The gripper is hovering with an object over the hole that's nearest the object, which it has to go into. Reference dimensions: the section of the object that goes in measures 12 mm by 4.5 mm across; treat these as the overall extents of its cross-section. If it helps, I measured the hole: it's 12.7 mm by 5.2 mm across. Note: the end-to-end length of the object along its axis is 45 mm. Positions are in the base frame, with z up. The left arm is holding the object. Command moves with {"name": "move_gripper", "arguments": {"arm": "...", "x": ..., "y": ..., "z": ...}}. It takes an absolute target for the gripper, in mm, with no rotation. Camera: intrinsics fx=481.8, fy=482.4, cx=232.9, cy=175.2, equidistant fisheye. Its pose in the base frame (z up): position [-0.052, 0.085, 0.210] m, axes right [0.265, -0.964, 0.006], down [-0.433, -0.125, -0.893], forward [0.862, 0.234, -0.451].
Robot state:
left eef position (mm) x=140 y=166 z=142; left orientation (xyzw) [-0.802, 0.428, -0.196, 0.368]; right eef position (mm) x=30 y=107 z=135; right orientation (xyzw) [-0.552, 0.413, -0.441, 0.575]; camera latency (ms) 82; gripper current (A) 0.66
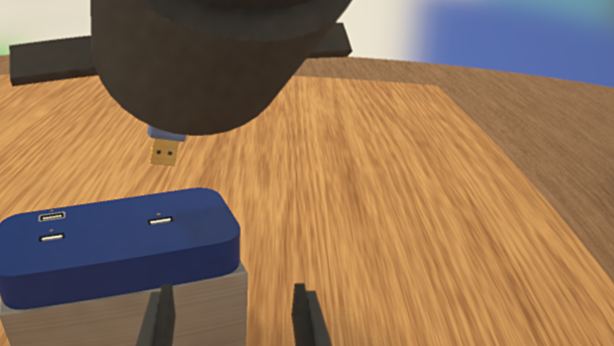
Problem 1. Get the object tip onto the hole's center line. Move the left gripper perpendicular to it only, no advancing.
{"name": "move_gripper", "arguments": {"arm": "left", "x": 138, "y": 168, "z": 142}}
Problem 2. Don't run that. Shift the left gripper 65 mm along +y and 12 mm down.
{"name": "move_gripper", "arguments": {"arm": "left", "x": 140, "y": 231, "z": 130}}
